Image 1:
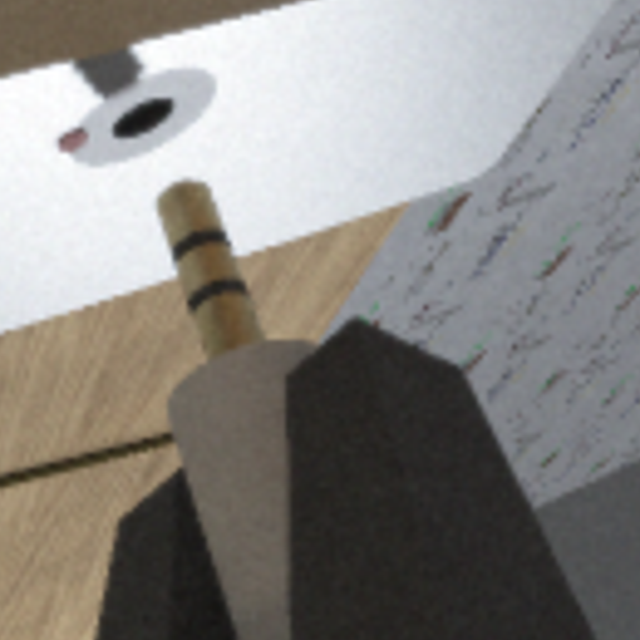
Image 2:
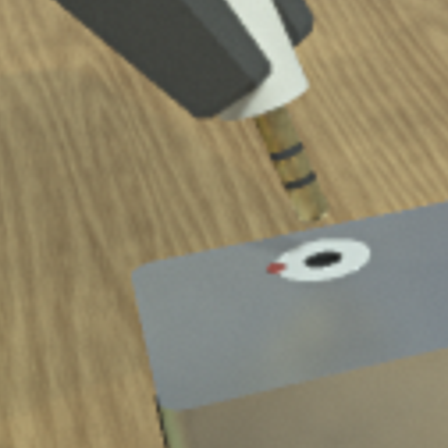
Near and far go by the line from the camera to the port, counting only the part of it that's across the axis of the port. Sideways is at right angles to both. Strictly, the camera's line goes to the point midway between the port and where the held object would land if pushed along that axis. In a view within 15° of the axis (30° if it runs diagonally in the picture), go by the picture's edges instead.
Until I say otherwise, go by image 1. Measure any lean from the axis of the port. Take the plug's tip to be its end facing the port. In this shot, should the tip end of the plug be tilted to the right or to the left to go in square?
It should be tilted to the left.

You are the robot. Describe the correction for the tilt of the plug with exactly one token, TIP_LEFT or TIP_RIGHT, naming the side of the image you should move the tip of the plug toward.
TIP_LEFT

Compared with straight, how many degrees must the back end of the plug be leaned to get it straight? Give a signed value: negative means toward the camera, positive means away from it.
+13°

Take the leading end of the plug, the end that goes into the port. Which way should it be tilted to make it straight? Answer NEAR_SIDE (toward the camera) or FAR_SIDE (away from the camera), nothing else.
NEAR_SIDE
